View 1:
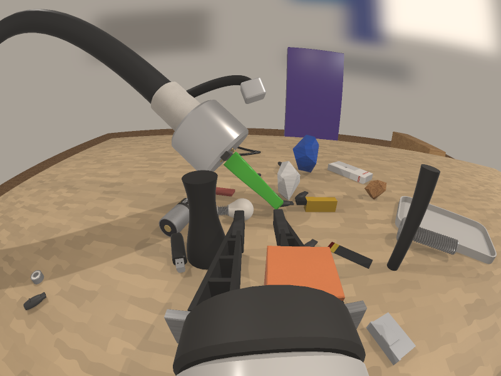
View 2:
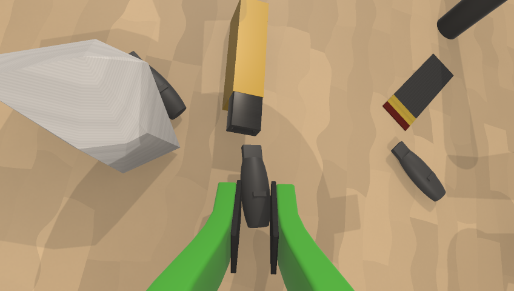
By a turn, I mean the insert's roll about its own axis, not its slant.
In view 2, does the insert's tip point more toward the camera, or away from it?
Away
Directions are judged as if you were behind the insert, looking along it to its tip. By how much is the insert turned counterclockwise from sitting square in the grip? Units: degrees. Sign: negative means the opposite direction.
-18
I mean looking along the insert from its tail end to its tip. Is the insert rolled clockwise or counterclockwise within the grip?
Clockwise
